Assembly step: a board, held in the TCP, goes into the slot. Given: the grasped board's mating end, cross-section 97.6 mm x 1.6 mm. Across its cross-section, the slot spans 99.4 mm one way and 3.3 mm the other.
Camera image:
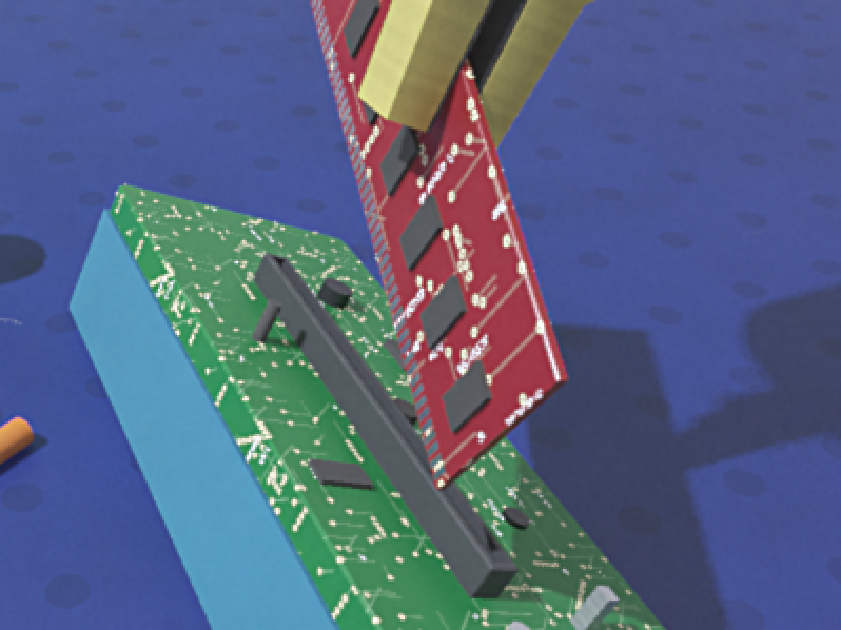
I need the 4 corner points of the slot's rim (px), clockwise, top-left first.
(274, 258), (286, 261), (506, 559), (491, 558)
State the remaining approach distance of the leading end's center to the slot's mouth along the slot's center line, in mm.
31.3 mm
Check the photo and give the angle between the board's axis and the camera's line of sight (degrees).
43°
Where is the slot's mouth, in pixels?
(372, 385)
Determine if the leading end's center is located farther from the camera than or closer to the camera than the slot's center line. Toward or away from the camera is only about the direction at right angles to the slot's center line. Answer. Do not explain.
Closer
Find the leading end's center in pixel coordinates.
(371, 224)
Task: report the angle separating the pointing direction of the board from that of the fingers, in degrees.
33°
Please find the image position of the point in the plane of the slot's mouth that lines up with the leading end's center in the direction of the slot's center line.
(293, 376)
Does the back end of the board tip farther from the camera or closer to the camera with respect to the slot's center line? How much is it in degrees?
Closer, 30°
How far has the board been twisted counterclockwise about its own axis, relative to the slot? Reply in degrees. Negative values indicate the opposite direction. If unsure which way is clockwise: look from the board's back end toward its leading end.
-1
